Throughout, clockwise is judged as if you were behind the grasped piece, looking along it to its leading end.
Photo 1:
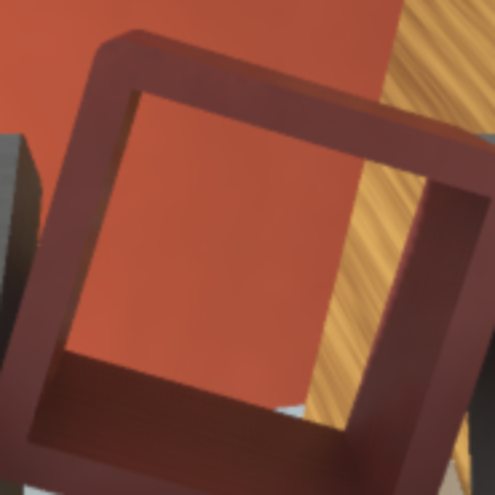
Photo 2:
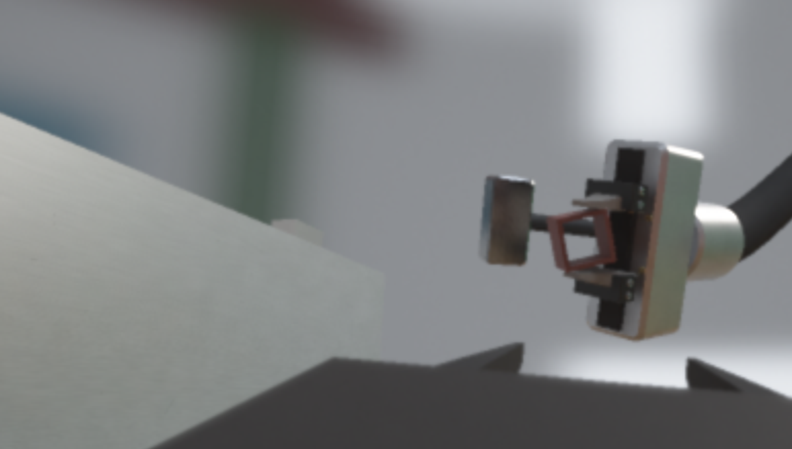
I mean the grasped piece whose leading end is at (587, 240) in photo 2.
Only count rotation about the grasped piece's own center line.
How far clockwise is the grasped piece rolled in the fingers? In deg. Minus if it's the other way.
17
